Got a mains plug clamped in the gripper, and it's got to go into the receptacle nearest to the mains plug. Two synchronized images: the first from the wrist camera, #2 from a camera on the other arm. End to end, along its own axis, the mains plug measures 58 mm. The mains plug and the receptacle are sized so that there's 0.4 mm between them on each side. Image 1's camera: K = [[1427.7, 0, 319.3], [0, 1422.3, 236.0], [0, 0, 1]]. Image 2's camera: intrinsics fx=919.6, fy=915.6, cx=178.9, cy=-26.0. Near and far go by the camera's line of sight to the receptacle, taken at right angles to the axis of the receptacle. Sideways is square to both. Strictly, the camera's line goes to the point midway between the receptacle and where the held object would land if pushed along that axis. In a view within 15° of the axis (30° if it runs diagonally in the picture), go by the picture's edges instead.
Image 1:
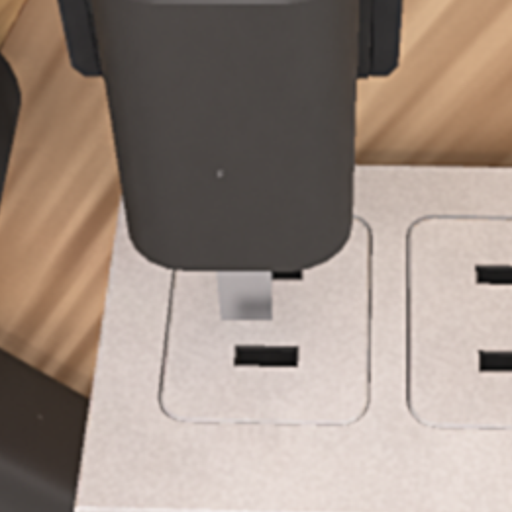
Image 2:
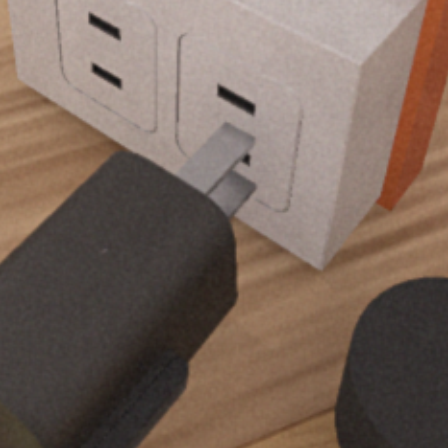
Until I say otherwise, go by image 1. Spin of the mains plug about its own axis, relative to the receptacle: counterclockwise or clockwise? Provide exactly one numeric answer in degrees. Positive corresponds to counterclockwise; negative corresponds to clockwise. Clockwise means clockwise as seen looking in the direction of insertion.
2
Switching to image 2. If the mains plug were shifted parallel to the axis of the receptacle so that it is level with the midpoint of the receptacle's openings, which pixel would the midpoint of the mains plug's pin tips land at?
(245, 151)
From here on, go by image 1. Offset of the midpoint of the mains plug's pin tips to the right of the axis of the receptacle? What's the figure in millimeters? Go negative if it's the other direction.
-2.2
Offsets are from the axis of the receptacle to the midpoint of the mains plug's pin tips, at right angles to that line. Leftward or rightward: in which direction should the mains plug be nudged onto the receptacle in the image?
Rightward
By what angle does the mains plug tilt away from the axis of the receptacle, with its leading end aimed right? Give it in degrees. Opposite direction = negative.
-1
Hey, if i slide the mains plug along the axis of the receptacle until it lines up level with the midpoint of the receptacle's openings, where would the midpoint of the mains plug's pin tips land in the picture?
(248, 281)
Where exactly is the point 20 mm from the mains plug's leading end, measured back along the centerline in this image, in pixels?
(242, 167)
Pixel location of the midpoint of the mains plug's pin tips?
(248, 276)
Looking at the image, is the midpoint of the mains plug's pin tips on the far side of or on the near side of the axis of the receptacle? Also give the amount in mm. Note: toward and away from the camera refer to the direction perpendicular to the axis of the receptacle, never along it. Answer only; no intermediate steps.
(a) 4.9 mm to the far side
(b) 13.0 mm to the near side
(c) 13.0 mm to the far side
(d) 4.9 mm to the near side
a
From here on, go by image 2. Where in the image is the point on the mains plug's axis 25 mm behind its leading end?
(149, 256)
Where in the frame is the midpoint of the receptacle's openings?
(233, 125)
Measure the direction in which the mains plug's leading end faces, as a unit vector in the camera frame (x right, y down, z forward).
[0.63, -0.54, 0.57]
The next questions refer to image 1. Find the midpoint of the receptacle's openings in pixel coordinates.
(269, 312)
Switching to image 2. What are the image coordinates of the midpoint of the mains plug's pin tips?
(242, 154)
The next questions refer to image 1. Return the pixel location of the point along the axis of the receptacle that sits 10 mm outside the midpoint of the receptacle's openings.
(265, 266)
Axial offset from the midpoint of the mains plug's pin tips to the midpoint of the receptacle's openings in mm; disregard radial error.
1.0 mm
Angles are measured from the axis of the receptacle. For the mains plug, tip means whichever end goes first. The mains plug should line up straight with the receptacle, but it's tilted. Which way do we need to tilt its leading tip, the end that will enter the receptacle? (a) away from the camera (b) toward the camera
a
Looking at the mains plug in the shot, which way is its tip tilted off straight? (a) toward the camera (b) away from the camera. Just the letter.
a
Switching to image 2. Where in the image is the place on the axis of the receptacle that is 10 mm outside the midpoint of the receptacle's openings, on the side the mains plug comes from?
(198, 160)
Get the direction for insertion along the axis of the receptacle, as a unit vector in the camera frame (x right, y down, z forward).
[0.62, -0.48, 0.62]
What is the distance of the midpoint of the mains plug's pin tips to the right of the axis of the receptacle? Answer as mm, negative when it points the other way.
4.5
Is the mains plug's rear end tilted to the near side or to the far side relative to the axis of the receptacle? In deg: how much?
4° to the far side
